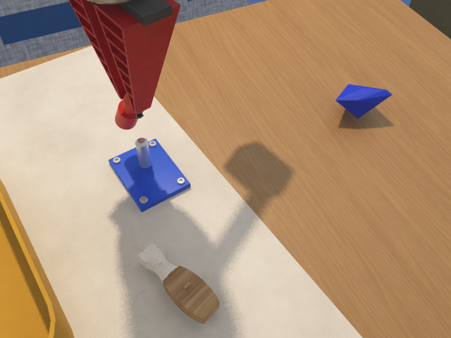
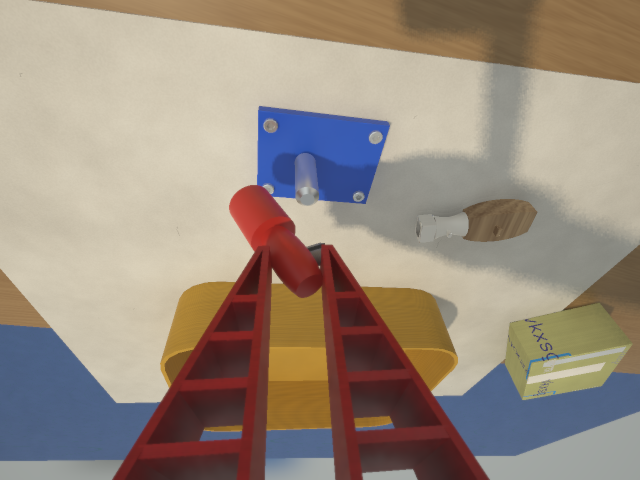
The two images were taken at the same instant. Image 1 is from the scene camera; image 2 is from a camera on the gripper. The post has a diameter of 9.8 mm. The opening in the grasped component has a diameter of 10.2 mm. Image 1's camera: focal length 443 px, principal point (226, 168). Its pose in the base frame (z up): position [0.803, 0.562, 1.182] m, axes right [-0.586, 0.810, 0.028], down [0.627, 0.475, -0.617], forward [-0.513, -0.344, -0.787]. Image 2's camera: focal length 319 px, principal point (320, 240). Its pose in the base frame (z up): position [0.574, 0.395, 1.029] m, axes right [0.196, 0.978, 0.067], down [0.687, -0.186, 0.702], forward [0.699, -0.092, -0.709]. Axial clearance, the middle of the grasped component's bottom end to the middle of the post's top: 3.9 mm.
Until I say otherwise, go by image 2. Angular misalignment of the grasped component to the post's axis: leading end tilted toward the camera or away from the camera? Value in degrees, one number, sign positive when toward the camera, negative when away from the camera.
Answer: -3.9

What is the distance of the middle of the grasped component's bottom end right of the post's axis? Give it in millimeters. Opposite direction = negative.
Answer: -23

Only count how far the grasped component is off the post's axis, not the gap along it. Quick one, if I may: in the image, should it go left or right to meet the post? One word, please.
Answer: right

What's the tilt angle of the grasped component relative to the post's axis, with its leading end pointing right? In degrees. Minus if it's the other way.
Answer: -27.1

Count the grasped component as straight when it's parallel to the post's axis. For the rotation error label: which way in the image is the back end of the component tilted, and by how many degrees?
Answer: Right, 27.1°
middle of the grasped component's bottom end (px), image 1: (125, 119)
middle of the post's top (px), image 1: (141, 140)
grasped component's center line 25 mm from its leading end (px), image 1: (130, 106)
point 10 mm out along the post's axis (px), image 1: (139, 131)
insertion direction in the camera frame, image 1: [-0.03, 0.62, 0.79]
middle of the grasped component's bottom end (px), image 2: (250, 203)
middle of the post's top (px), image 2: (307, 199)
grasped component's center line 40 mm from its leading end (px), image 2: (299, 271)
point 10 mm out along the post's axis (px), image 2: (308, 215)
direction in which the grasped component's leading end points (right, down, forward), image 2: [-0.52, -0.60, 0.61]
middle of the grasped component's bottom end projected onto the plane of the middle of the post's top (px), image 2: (250, 197)
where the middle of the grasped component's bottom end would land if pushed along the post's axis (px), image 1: (126, 123)

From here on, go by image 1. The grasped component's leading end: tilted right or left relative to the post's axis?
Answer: left
